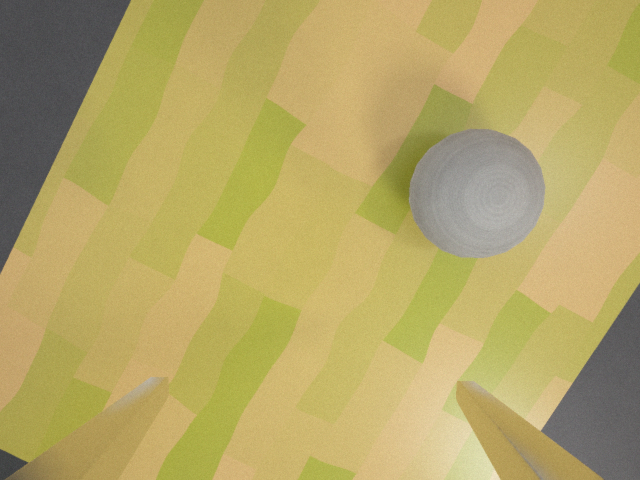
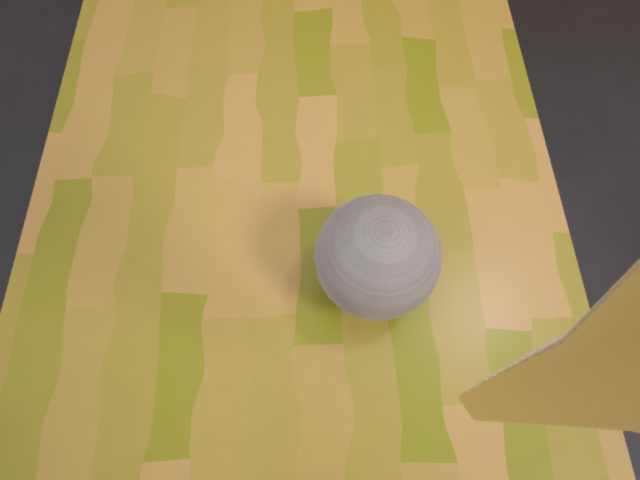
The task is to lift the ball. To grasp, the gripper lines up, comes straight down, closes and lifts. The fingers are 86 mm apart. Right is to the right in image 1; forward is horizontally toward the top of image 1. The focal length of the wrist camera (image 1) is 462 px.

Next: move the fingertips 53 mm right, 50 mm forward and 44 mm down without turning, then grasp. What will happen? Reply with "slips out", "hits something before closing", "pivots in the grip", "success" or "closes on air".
success

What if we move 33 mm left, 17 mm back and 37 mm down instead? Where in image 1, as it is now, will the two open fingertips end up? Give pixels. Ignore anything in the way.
(114, 385) and (339, 388)

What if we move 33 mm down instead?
(197, 345) and (429, 348)
